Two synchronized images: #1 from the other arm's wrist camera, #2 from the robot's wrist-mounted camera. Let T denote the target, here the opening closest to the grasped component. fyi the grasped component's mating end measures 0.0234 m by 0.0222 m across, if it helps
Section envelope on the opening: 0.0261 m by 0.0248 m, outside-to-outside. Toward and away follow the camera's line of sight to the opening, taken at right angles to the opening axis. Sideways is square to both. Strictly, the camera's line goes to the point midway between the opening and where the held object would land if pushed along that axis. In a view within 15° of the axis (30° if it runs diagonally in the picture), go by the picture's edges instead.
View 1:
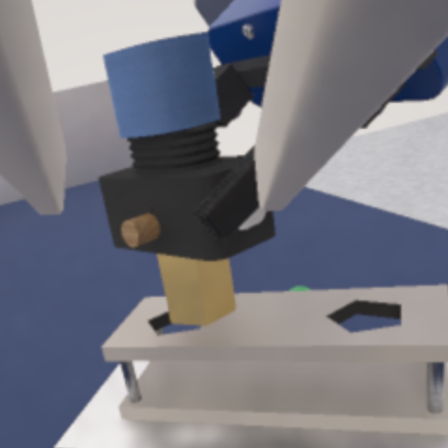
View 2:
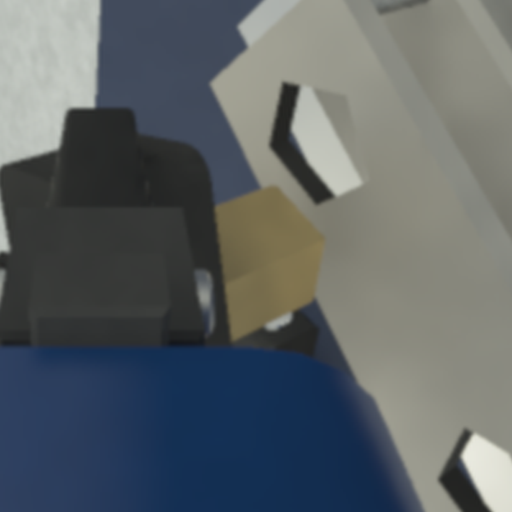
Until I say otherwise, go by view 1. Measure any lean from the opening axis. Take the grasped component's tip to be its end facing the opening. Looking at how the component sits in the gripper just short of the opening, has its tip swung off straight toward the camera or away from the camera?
Its tip has swung 2.1° toward the camera.
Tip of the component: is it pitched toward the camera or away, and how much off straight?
Toward, 2.1°
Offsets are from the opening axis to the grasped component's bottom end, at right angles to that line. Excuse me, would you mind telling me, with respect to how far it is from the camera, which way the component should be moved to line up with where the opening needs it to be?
Farther from the camera
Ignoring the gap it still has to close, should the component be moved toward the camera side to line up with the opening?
No
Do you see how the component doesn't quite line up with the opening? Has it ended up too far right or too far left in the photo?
It's ended up too far right.
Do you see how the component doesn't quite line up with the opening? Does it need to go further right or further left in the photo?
It needs to go further left.
